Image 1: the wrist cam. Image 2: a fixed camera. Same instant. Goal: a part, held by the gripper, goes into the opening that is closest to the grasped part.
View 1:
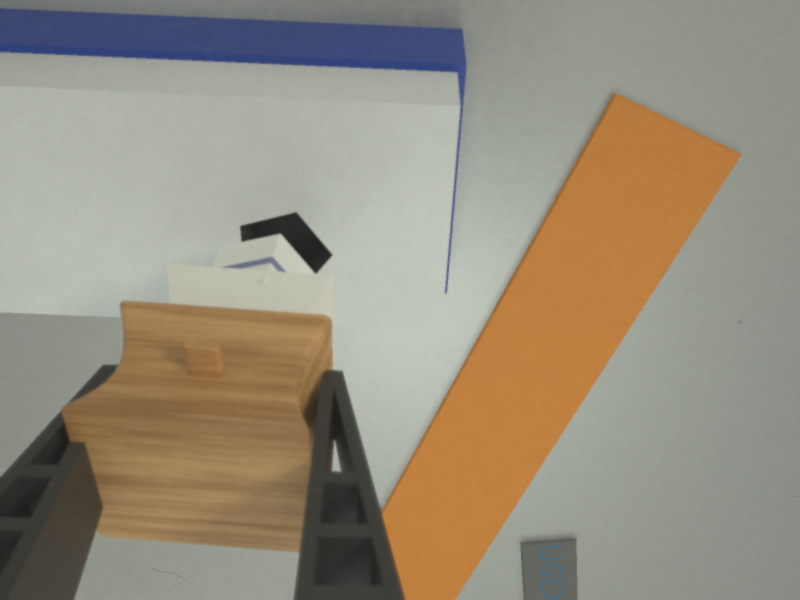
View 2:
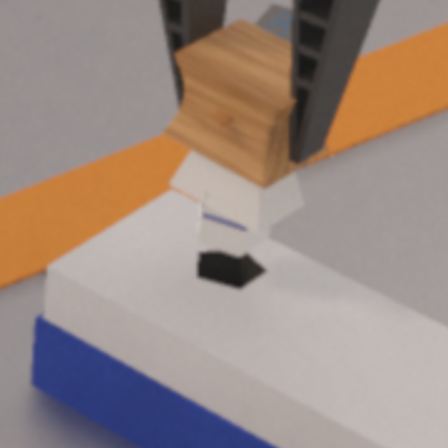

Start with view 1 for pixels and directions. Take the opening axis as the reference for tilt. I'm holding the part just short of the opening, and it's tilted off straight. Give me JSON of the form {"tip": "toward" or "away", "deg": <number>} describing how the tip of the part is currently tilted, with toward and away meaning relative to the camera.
{"tip": "toward", "deg": 2}

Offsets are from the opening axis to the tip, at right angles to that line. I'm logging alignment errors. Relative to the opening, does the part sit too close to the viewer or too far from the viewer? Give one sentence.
It sits too close to the viewer.

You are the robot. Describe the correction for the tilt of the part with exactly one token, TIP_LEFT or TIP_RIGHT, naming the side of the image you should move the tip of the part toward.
TIP_LEFT

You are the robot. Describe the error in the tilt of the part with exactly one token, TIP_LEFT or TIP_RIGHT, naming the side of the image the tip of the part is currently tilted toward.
TIP_RIGHT

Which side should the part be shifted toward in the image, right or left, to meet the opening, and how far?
Right, 1.8 mm

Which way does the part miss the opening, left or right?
left
